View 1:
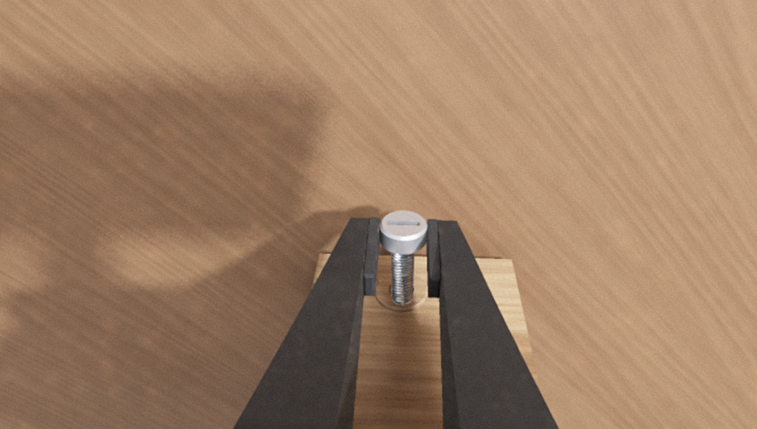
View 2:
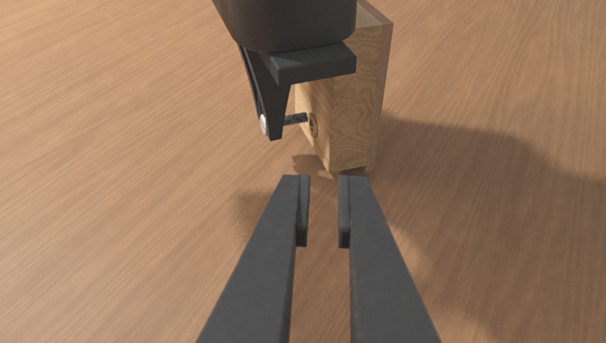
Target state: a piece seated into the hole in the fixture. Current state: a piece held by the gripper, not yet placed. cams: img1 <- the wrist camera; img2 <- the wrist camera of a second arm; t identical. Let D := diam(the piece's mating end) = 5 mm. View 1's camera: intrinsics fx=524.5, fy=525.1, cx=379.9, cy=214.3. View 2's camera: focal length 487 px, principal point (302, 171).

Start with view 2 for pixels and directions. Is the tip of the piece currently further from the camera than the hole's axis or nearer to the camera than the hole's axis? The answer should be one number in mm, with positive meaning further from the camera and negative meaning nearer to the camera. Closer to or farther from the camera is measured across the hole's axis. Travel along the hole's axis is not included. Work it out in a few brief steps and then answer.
View 2: tip at (306, 116), hole at (311, 125)
View 1: tip at (401, 297), hole at (401, 289)
Let g be the gap along the axis, d the offset away from view 2's camera, and s the offset downward in view 2
s ≈ -4.2 mm
In view 2 it looks 1.5 mm out along the axis: 0.96 g + 0.29 d = 1.5
In view 1 it looks 0.2 mm across the axis (right is positive): 0.82 d - 0.58 s = 0.2
Solving: g = 2.4 mm, d = -2.7 mm
Final answer: -2.7
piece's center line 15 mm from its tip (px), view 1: (402, 246)
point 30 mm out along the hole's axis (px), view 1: (404, 181)
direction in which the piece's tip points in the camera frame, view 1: [0.01, 0.80, 0.60]
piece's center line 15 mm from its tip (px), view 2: (275, 122)
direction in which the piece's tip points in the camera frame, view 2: [0.94, -0.21, 0.26]
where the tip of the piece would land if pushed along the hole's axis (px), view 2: (311, 116)
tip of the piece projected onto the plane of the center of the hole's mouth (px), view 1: (401, 305)
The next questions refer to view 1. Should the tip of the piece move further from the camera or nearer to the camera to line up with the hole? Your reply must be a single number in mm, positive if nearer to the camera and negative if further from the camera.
-5.1
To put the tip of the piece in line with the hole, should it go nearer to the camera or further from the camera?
further
